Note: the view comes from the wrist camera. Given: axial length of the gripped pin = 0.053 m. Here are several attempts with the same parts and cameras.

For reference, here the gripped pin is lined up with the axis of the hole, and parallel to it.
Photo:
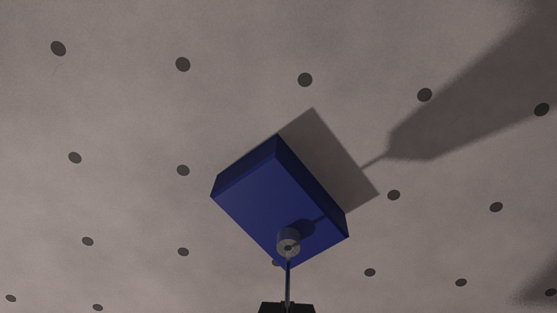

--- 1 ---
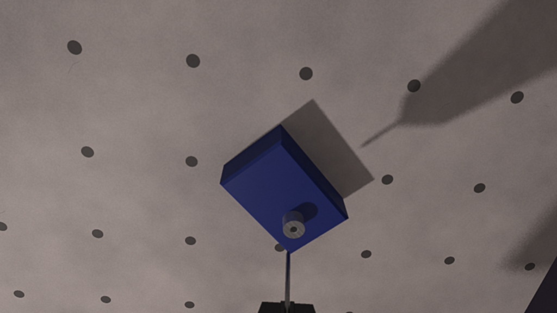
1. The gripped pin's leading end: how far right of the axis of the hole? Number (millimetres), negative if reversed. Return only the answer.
-3
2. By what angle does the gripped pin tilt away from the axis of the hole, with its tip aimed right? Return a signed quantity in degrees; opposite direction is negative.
3.2
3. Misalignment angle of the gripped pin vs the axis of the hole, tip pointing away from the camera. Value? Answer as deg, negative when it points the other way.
-0.5

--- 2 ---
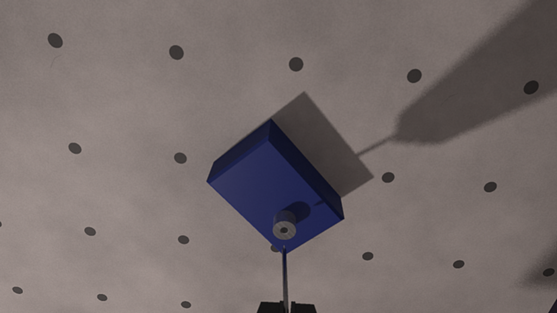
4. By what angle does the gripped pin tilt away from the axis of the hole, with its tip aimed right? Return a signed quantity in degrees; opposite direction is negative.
-2.9
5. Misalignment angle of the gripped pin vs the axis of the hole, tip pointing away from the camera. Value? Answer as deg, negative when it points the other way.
-4.9

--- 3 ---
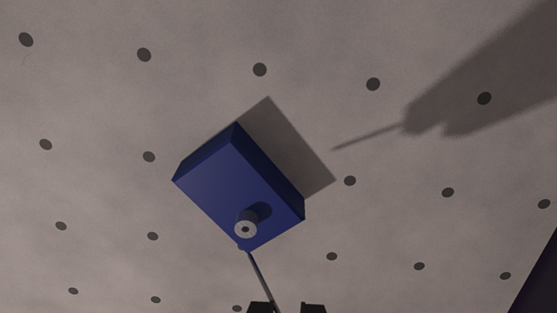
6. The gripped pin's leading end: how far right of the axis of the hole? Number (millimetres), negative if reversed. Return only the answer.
3
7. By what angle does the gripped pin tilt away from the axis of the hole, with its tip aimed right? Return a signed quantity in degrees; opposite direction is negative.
-24.9

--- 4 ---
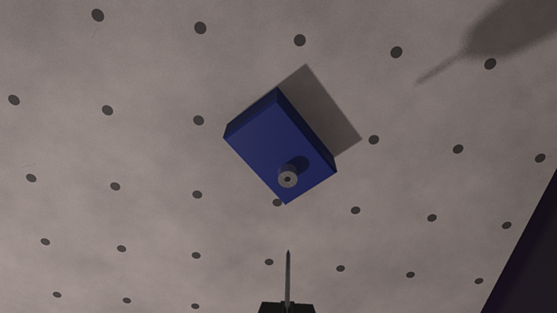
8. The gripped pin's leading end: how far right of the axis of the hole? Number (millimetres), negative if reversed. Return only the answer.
0
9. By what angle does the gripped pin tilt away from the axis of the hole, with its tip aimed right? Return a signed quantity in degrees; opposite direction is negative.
1.5
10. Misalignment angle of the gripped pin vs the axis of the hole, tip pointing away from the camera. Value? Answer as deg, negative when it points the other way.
0.3

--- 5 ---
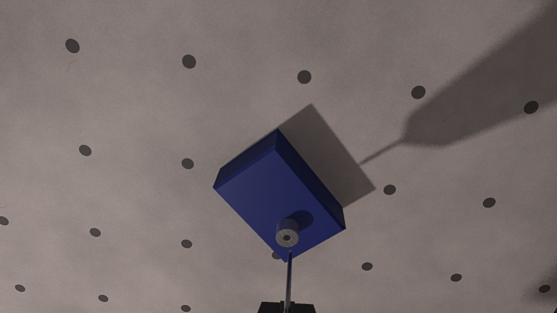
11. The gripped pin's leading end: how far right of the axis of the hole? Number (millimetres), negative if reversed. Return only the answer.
2
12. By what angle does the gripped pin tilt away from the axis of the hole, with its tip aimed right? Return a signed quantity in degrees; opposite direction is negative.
0.4
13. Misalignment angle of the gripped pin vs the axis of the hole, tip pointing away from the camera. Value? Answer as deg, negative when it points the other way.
-0.9

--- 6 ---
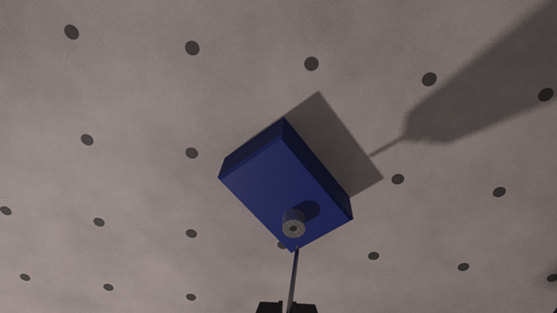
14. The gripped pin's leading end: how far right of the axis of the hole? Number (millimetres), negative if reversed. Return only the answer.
2
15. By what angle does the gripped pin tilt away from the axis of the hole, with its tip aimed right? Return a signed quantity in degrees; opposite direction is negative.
4.9
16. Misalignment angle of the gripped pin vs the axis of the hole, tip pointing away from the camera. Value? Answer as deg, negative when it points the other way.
-4.7
